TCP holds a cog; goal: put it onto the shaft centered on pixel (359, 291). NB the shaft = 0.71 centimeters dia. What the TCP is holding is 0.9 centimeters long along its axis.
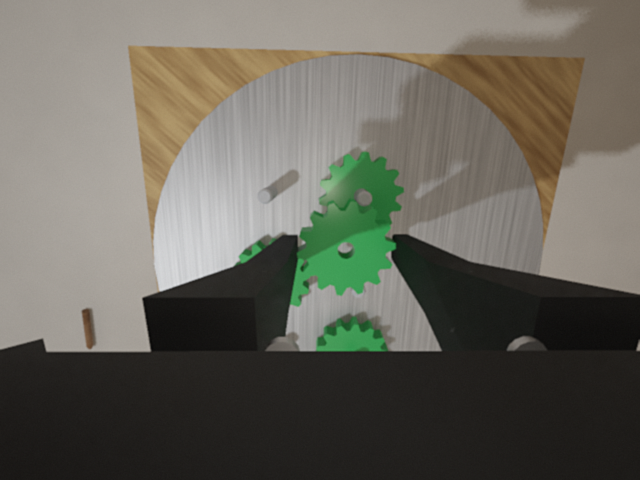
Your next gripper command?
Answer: Shift the cog 27.7 mm away from the camera. Then guide it straight on.
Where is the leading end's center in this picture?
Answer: [344, 244]
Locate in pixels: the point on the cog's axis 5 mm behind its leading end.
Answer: [345, 247]
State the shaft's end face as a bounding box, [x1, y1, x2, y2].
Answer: [353, 287, 364, 296]
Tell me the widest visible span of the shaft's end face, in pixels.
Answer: 10 px
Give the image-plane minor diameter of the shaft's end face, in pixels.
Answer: 9 px
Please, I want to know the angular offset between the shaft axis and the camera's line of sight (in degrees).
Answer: 25.5 deg
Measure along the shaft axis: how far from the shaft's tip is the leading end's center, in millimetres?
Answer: 5.3 mm
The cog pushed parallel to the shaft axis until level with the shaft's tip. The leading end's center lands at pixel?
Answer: [343, 241]
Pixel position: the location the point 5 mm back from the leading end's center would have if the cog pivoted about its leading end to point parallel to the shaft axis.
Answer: [345, 247]
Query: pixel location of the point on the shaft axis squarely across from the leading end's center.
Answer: [360, 296]
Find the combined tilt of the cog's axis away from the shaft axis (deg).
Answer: 0.2 deg
